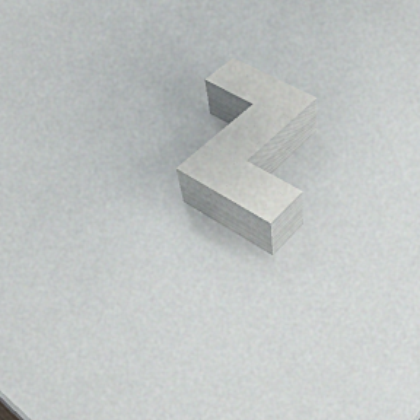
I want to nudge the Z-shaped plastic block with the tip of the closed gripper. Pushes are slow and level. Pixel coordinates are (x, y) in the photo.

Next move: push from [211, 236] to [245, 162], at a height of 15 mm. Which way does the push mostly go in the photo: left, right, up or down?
up

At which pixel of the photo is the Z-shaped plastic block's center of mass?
[251, 148]

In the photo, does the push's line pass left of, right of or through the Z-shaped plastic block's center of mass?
Through it

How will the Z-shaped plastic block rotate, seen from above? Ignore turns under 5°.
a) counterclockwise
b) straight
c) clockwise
b
